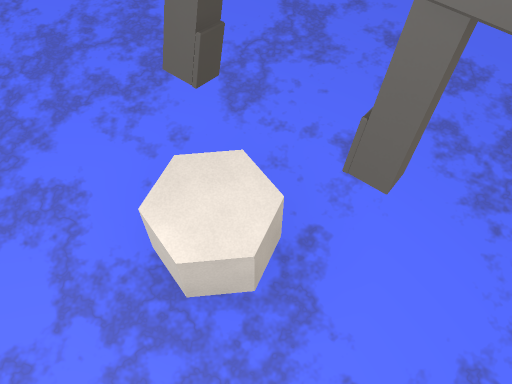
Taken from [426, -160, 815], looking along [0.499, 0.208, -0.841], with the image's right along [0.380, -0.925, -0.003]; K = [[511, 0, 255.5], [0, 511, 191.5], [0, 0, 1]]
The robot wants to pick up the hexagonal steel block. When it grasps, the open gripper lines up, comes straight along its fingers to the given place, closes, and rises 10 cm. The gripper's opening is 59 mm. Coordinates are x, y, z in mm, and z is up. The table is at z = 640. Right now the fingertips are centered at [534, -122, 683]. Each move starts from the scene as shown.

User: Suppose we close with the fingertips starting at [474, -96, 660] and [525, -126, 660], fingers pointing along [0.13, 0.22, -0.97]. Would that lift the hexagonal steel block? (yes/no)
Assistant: yes

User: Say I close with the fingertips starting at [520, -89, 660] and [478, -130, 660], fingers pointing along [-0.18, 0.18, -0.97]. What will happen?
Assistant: It's held firmly, and lifts cleanly.

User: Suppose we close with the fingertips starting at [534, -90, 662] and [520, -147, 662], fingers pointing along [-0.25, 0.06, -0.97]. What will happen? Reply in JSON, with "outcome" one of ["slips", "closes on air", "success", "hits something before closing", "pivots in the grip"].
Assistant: {"outcome": "slips"}

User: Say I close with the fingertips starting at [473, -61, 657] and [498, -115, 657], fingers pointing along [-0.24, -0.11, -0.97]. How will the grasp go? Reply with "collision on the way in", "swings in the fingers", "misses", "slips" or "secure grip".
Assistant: collision on the way in

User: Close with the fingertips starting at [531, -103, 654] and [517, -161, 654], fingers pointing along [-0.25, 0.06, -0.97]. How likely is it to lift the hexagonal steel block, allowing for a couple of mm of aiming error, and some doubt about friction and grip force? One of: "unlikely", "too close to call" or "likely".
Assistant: unlikely

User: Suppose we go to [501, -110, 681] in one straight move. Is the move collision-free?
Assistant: Yes.

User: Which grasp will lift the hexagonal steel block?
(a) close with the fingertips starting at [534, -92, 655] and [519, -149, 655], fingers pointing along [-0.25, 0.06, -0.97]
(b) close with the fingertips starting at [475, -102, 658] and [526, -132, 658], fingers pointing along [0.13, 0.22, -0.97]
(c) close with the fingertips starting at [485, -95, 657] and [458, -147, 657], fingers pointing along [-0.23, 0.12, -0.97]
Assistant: (b)

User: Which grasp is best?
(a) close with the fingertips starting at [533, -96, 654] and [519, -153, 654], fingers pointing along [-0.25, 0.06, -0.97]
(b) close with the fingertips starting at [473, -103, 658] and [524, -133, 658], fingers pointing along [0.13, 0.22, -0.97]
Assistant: (b)

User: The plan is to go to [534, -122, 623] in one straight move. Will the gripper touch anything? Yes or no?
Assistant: Yes

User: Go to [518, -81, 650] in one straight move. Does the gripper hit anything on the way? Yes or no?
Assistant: Yes

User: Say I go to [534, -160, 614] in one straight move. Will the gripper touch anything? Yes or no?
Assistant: Yes
